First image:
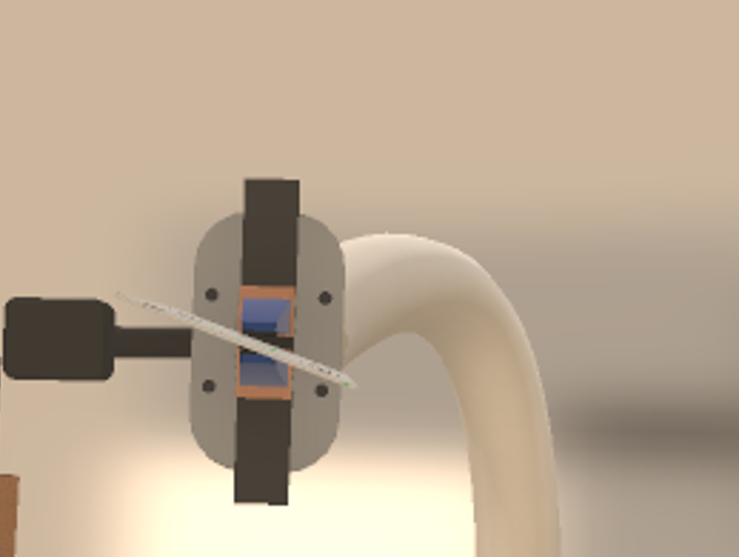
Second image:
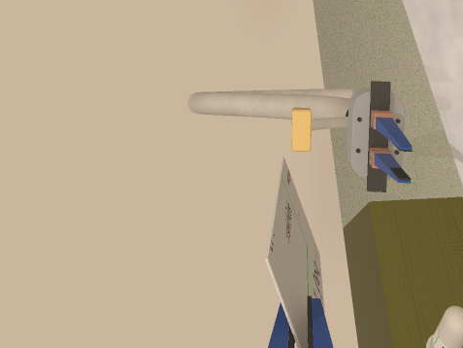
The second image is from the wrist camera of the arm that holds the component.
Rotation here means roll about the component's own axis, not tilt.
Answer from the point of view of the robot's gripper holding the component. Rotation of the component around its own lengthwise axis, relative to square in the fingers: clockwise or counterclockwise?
counterclockwise

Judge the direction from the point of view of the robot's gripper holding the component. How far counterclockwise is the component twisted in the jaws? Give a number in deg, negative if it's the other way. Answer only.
19

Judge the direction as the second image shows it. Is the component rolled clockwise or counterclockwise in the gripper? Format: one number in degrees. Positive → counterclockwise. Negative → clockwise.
19
